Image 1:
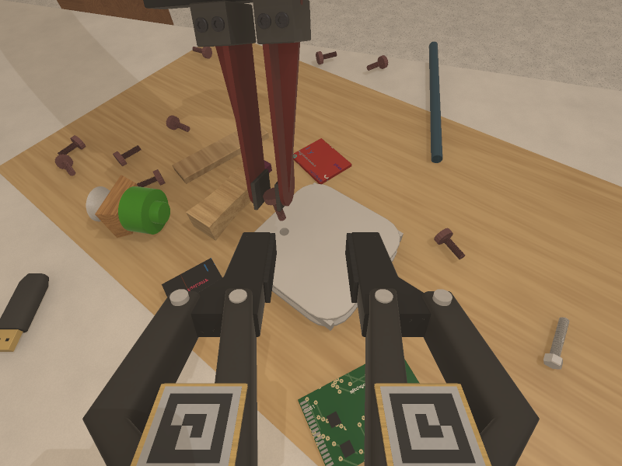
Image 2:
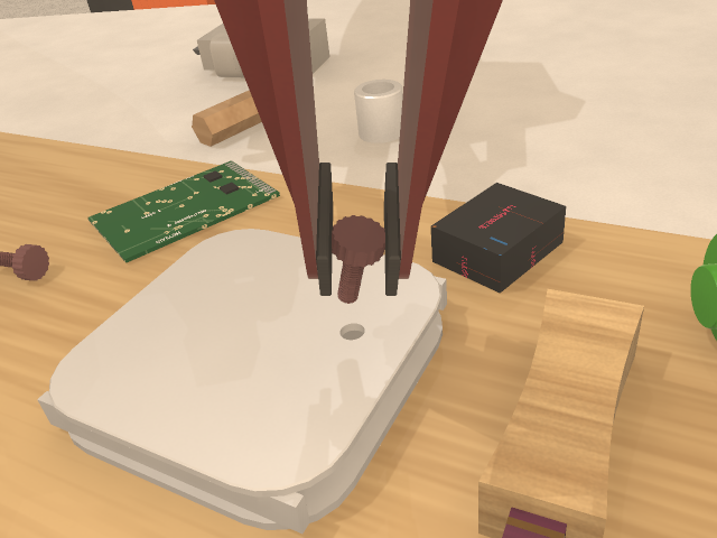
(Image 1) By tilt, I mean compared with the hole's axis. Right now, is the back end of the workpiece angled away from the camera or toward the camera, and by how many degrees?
Away from the camera, 15 degrees
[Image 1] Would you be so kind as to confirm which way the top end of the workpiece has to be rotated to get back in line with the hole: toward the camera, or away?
Toward
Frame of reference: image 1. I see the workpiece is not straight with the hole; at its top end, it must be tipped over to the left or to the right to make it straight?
It must be tipped to the right.
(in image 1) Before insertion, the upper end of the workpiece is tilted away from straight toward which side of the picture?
Left
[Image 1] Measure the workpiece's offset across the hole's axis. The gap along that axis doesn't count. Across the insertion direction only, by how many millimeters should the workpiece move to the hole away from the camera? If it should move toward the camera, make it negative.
-1.6 mm
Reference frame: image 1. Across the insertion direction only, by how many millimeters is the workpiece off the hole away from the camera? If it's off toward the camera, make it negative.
+1.6 mm
